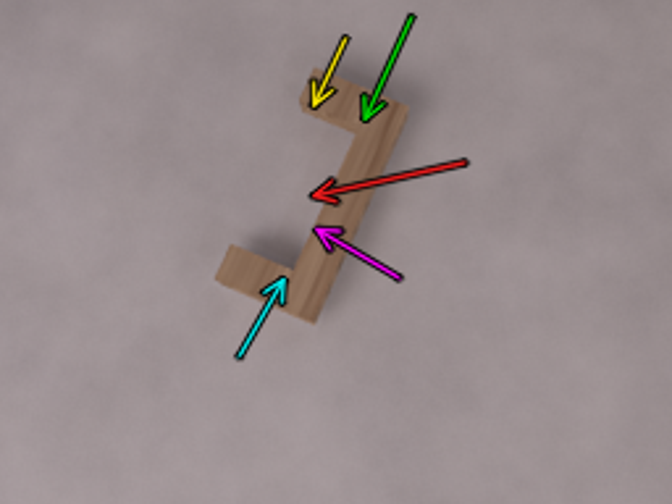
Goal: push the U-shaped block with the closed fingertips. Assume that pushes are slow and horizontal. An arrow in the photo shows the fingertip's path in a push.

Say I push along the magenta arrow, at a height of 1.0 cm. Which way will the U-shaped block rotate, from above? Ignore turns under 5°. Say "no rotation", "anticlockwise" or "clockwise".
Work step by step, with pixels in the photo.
The push goes from [399, 277] to [317, 229].
In the photo, it goes mostly left.
The center of mass is at [327, 201].
The push's line passes below the center of mass.
Pushing left, below the center of mass, turns it clockwise.
Answer: clockwise
